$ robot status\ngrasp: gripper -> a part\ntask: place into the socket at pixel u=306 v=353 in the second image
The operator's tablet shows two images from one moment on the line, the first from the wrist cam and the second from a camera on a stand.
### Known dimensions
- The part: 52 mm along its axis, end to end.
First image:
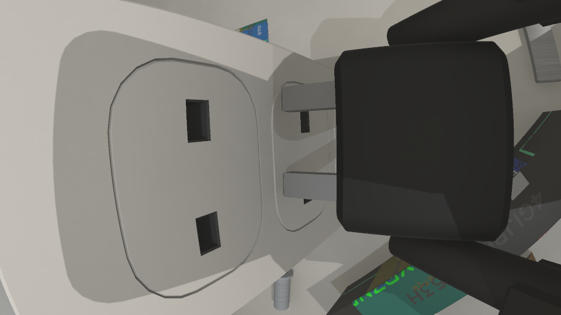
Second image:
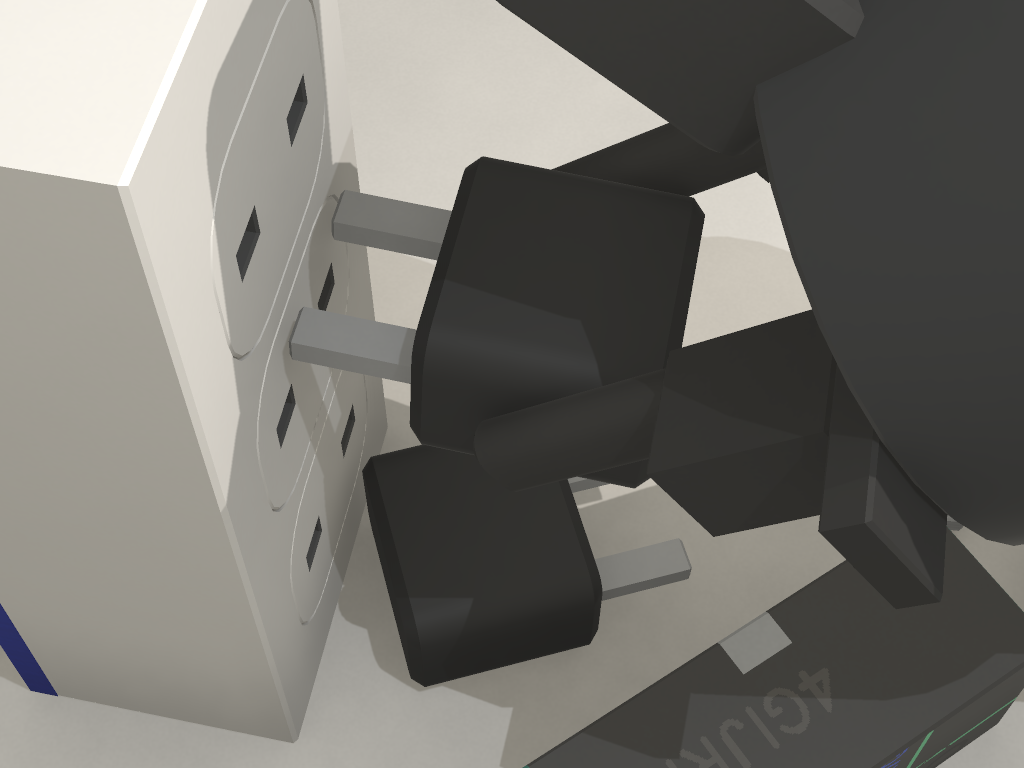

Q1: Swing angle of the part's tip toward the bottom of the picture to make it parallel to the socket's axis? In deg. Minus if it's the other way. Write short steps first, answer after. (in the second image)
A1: Tip at (316, 271)
50 mm back along its center line: (664, 342)
If it were straight, that would be at (666, 331)
The difference has a component of 10.3 px toward the bottom of the picture
At about 7.22 px/mm, that's 10.3 / 7.22 = 1.4 mm
Its back end leans asin(1.4 / 50) = 2° that way, so its tip points toward the top of the picture
Answer: 2
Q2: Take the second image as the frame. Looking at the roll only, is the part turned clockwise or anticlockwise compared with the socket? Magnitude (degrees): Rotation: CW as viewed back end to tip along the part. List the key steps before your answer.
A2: Across its tip, its midline runs from (288, 350) to (341, 198)
Matched to the socket, that would run from (288, 353) to (341, 194)
So it's rolled about 3° clockwise
Answer: Clockwise, 3 degrees
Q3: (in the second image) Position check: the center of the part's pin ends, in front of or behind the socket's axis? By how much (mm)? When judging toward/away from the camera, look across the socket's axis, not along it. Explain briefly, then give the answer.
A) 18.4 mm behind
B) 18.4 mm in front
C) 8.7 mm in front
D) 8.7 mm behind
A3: The second image: tip at (316, 271), socket at (306, 353)
The first image: tip at (285, 141), socket at (306, 155)
Let g be the gap along the axis, d the offset away from the second image's camera, and s the offset downward in the second image
s ≈ -11.8 mm
In the second image it looks -0.7 mm out along the axis: 0.97 g + 0.23 d + 0.01 s = -0.7
In the first image it looks -3.5 mm across the axis (down is positive): -0.64 d + 0.77 s = -3.5
Solving: g = 1.5 mm, d = -8.7 mm
Answer: C
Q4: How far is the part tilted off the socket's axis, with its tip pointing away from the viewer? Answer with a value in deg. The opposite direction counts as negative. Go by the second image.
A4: -2
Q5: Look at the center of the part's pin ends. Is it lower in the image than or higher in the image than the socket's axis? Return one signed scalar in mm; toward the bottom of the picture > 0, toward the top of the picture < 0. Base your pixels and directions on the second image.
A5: -11.8
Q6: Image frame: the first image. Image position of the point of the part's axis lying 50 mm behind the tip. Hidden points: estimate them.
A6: (491, 141)
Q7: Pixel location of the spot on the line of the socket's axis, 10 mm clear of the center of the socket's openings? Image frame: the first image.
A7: (336, 156)
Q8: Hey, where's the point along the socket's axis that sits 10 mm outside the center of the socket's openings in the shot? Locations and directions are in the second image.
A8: (372, 365)
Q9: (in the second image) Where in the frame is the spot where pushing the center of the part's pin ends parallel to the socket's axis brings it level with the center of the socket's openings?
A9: (306, 269)
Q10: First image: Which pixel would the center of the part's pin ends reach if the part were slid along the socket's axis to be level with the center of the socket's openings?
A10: (280, 142)
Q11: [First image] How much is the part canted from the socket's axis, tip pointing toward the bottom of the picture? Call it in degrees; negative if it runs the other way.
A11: 0
